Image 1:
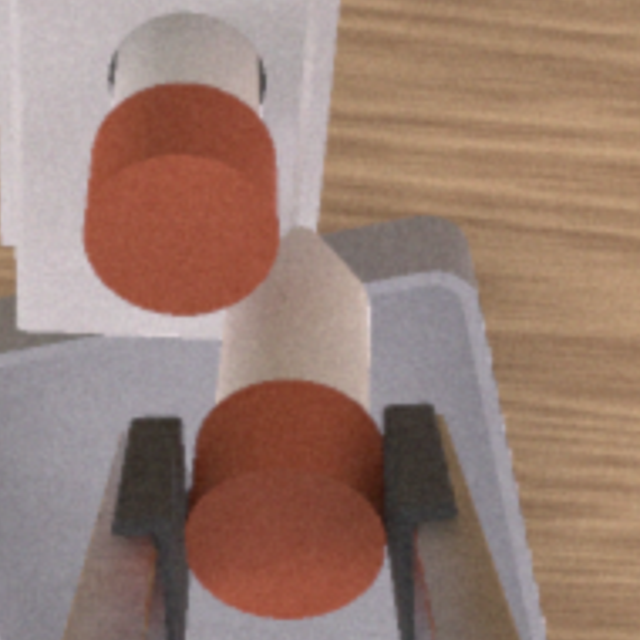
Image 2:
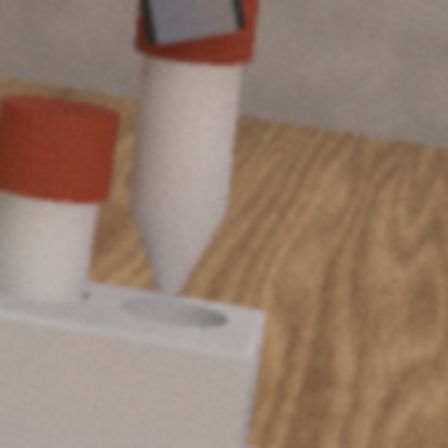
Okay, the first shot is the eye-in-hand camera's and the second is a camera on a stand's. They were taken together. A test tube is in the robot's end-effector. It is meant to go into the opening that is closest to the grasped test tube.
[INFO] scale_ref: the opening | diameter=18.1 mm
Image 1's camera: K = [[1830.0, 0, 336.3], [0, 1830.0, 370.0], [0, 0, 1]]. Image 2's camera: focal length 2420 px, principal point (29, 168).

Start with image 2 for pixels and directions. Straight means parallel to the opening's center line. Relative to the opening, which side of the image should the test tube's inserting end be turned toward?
Left

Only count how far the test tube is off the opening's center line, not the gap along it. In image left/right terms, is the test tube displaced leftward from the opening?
Yes

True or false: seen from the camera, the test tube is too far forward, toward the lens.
False

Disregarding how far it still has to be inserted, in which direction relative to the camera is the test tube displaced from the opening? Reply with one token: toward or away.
away

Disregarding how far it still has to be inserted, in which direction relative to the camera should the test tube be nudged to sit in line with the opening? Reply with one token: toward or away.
toward

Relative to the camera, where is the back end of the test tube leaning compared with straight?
Toward the camera
